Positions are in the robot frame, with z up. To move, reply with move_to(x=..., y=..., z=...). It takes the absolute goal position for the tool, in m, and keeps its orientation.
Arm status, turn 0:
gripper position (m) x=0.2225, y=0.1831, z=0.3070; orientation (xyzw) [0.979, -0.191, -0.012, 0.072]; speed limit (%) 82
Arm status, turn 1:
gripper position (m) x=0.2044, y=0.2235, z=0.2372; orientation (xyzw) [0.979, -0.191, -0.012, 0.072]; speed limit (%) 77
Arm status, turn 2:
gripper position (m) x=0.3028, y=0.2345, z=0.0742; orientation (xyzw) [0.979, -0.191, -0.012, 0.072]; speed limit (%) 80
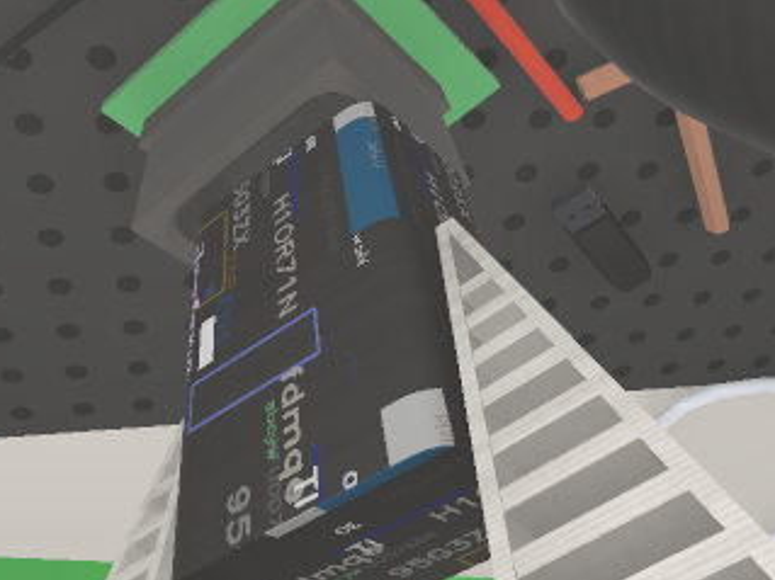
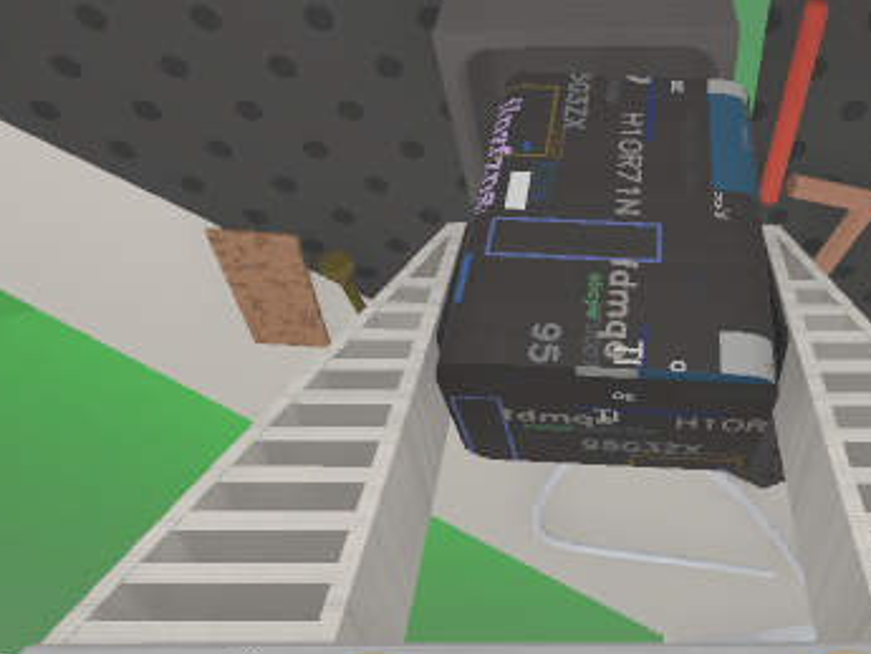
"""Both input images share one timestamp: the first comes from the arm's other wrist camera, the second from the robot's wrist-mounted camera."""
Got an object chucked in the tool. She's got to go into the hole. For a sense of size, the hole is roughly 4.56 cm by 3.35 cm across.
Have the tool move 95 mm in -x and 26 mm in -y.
move_to(x=0.2078, y=0.2085, z=0.0742)

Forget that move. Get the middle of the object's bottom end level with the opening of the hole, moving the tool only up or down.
move_to(x=0.3028, y=0.2345, z=0.0697)
